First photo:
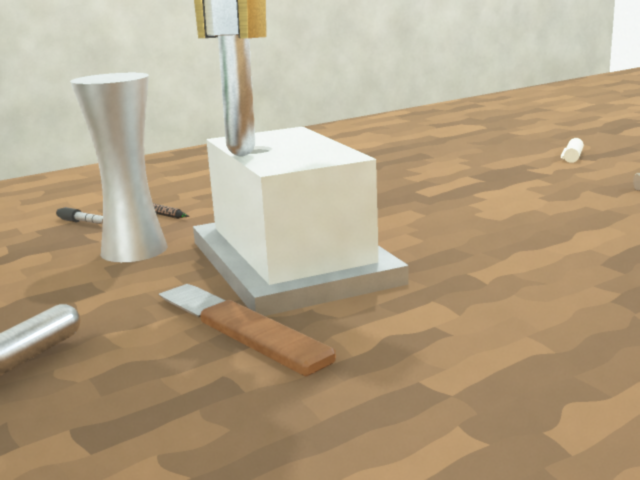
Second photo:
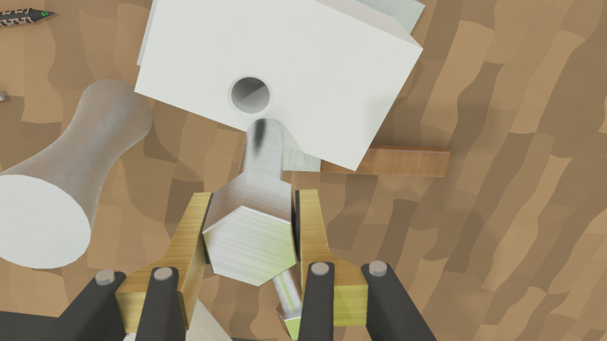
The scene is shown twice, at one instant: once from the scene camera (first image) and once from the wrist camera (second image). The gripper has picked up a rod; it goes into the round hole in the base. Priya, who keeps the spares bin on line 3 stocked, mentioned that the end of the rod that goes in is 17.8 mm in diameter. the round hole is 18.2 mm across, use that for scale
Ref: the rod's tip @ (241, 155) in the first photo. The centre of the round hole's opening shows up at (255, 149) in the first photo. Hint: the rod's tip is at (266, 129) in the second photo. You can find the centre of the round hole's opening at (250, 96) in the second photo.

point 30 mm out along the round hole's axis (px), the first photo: (251, 101)
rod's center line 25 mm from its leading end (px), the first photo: (238, 113)
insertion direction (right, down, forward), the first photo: [0.05, 0.94, 0.34]
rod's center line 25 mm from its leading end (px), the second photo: (263, 151)
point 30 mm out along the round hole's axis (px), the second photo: (246, 123)
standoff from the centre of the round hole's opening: 1 mm
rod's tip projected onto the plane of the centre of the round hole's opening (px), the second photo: (266, 129)
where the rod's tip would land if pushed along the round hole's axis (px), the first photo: (241, 156)
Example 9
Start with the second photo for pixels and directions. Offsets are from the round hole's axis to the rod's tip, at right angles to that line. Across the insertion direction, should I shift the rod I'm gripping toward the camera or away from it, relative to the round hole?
I should shift it toward the camera.
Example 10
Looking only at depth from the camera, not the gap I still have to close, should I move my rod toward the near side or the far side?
Toward the near side.
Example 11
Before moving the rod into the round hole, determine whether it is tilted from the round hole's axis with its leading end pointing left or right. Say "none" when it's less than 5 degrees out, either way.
none
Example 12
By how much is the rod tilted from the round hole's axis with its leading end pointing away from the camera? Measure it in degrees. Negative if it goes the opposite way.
2
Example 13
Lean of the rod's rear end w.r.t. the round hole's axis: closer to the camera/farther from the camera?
closer
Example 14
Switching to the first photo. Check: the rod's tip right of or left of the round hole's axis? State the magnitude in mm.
9 mm left
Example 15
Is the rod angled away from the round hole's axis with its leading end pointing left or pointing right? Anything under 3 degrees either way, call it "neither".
neither
